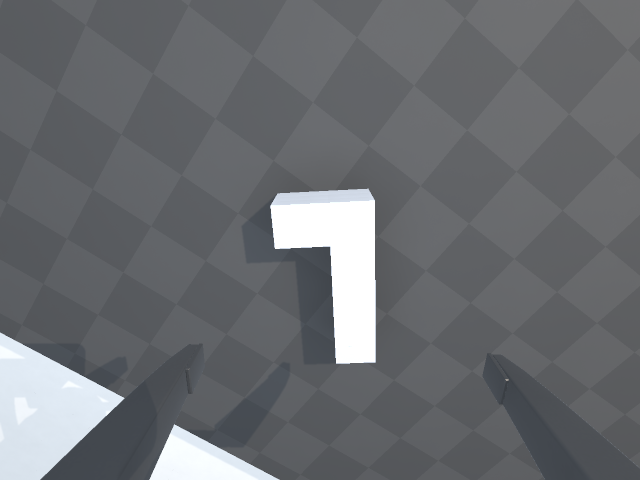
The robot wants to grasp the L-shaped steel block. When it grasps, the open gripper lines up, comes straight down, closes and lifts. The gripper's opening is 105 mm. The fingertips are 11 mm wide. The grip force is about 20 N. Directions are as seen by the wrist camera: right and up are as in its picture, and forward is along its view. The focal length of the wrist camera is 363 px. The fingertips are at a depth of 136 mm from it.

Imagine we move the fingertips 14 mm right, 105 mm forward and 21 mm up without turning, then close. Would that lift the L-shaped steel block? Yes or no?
Yes
